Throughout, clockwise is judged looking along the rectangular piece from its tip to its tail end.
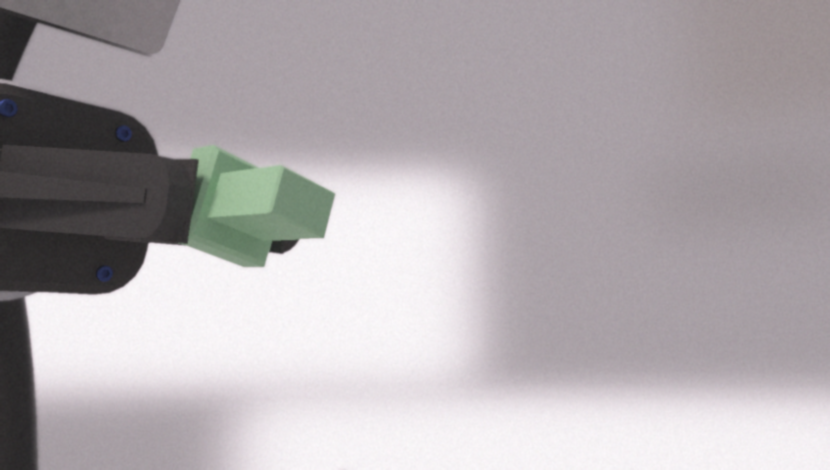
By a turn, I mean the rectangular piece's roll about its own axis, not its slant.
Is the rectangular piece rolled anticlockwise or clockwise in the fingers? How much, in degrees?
13.3° clockwise
